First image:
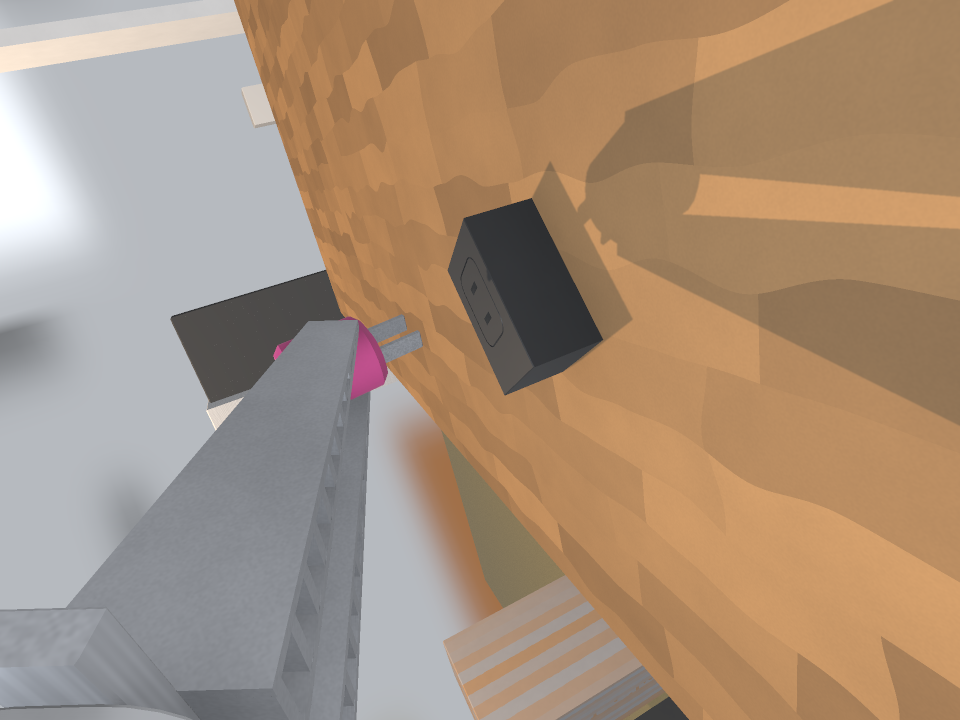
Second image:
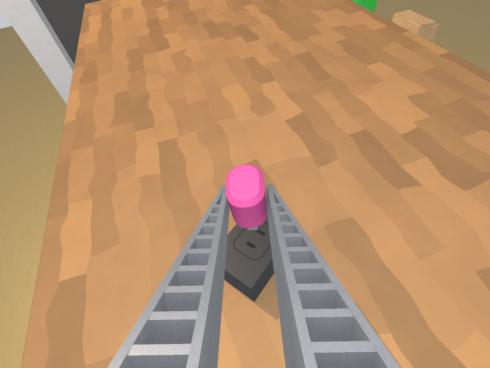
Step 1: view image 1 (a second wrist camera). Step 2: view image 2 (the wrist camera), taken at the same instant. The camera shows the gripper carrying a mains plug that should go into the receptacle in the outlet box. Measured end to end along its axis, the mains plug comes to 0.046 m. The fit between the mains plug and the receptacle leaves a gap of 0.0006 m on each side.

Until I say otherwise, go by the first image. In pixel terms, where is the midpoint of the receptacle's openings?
(480, 303)

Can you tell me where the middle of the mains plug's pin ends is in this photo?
(412, 329)

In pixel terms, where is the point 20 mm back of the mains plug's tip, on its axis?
(360, 352)

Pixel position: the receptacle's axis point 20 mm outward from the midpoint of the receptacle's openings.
(431, 320)

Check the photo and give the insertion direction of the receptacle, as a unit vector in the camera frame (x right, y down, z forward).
[0.89, -0.34, 0.29]

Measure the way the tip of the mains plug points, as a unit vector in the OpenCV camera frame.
[0.85, -0.41, 0.34]

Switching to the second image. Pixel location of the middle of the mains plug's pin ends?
(252, 220)

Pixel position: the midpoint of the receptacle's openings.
(255, 238)

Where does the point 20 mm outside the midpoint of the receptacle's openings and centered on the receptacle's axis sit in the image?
(253, 224)

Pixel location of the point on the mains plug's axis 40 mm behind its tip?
(245, 188)

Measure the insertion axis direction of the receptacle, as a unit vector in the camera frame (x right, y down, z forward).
[0.10, 0.63, 0.77]

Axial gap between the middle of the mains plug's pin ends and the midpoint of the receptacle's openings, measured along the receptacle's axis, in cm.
2.76 cm

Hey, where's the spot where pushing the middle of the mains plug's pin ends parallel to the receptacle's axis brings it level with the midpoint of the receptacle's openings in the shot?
(255, 240)

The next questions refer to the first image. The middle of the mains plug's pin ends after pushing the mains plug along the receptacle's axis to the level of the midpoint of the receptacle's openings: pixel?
(482, 305)

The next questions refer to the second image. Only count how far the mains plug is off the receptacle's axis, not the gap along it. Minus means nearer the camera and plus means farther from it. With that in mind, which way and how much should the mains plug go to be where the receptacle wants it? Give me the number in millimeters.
+1.4 mm

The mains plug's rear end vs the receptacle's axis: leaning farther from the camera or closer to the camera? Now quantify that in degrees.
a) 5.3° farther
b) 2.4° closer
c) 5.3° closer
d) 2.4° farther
c

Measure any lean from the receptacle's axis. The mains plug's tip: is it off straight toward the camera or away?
Away, by 5.3°.

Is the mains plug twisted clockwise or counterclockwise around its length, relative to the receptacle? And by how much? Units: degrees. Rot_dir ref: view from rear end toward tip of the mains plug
Counterclockwise, 37.9°

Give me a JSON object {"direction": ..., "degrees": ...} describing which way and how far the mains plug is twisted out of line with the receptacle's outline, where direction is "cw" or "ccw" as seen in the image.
{"direction": "ccw", "degrees": 37.9}

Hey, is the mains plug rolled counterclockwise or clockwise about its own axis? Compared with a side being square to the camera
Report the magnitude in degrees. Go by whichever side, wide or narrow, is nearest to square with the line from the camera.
Clockwise, 8.6°

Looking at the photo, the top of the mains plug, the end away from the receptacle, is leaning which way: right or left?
left

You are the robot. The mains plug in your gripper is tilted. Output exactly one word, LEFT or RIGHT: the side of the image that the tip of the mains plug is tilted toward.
RIGHT

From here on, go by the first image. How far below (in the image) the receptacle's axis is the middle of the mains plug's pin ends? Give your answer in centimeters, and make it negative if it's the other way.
+0.09

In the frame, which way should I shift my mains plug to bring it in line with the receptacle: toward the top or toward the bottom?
top
